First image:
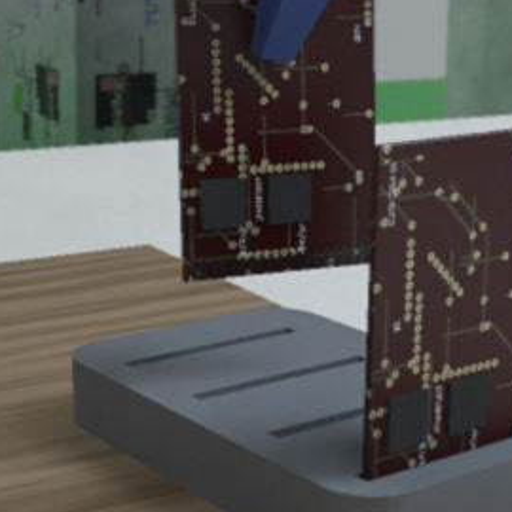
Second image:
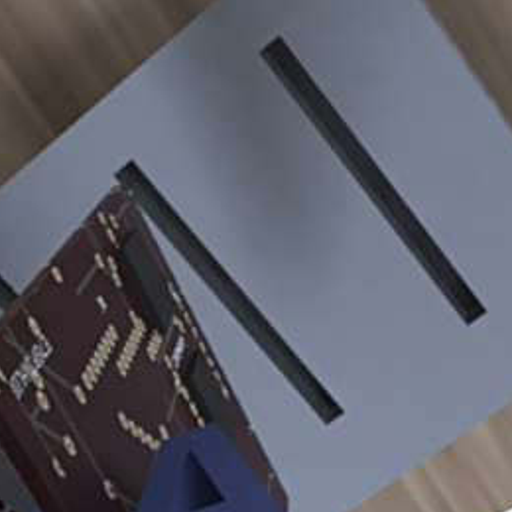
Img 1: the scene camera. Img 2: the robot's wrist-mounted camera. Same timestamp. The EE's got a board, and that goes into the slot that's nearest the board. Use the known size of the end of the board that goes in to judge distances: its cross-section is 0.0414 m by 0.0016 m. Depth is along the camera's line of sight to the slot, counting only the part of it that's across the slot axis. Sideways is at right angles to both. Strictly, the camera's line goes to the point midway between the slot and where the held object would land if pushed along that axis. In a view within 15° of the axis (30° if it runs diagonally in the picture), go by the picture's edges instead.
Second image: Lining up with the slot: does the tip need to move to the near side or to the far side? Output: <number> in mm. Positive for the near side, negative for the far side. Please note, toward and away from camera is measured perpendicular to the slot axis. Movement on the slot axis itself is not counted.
-0.5
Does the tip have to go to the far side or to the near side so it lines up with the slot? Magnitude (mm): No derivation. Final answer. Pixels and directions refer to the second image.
0.5 mm to the far side
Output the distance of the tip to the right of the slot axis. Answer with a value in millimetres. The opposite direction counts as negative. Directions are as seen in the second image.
-0.5
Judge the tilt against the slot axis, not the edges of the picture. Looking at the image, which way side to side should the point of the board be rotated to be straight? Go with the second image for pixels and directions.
Right
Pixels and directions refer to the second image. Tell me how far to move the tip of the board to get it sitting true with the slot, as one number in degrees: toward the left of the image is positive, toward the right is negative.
-3°
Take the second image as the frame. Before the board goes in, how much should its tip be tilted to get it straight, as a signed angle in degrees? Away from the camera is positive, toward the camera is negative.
-4°
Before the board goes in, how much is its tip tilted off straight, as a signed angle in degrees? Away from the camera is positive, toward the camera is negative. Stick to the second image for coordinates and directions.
+4°
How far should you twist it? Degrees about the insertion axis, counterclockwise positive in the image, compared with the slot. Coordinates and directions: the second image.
+14
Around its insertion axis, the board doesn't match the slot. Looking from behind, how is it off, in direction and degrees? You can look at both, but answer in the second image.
Clockwise by 14°
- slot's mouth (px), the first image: (283, 376)
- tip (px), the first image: (282, 272)
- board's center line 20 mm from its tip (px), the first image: (280, 171)
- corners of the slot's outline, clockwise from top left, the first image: (190, 395), (358, 355), (369, 359), (199, 400)
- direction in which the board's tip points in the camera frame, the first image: [0.02, 0.99, 0.14]
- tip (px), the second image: (206, 351)
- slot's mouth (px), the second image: (234, 299)
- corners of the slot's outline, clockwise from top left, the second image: (112, 175), (131, 159), (345, 412), (326, 425)
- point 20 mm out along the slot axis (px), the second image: (211, 351)
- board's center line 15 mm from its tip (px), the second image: (194, 396)
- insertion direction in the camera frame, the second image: [0.01, -0.45, 0.89]
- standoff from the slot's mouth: 21.8 mm
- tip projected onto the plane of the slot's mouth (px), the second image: (232, 294)
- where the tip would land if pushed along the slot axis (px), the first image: (279, 377)
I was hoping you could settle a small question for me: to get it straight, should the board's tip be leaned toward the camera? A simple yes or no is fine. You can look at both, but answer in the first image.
No
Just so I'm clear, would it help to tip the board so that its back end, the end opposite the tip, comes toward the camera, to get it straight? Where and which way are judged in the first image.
Yes
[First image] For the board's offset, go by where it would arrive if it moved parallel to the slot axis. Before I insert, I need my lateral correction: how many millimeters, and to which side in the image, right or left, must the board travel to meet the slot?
0.7 mm, right
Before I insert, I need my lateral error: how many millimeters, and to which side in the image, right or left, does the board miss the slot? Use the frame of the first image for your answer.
0.7 mm, left
